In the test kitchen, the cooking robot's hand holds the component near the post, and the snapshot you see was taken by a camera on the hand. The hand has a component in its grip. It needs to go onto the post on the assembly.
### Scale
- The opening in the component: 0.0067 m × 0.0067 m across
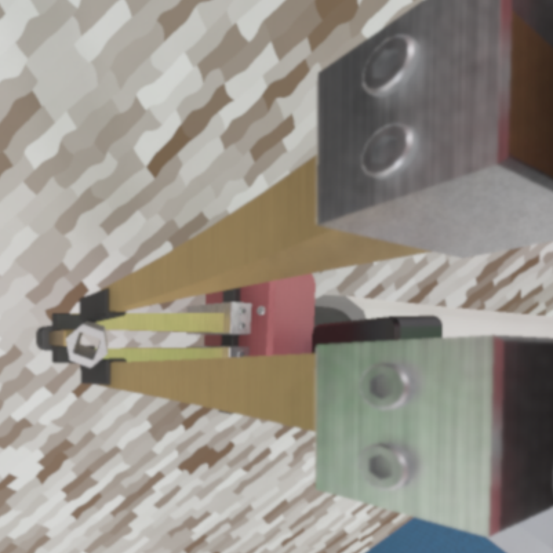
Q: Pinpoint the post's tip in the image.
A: (72, 338)
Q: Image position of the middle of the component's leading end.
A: (91, 337)
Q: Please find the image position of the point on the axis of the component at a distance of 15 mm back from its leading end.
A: (89, 341)
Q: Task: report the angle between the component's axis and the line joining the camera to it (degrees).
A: 5.5
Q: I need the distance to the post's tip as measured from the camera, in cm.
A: 16.3 cm
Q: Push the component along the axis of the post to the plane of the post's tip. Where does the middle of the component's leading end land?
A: (83, 338)
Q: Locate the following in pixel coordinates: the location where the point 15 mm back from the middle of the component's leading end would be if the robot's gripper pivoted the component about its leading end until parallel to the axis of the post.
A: (102, 337)
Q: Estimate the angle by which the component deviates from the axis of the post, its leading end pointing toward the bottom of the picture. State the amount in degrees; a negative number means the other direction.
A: -5.1
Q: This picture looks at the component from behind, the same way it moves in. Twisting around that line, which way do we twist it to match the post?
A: Counterclockwise.
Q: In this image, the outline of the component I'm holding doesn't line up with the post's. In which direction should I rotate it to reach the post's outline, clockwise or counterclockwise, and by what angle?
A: Counterclockwise, 19.0°.
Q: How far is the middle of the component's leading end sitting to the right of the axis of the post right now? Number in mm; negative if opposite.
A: 4.2
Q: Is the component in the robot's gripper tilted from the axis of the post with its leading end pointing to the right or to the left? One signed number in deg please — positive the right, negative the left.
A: 16.4
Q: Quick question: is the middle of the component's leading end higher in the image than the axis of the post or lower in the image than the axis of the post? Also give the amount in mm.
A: 0.0 mm
